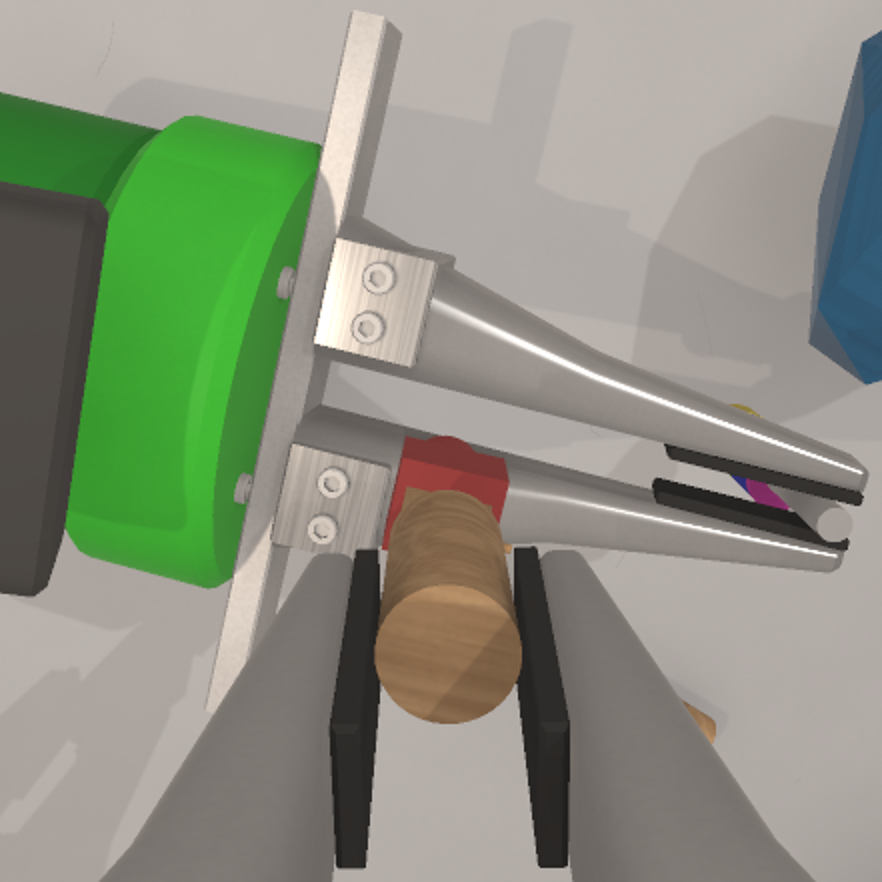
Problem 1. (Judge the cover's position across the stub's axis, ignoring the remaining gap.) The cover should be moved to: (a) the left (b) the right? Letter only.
b

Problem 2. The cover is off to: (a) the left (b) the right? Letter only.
a

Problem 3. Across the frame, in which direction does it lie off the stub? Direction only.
left

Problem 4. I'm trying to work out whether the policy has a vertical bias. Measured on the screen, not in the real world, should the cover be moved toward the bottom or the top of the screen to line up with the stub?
Bottom

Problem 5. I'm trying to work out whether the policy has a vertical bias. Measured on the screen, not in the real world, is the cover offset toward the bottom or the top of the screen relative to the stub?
Top
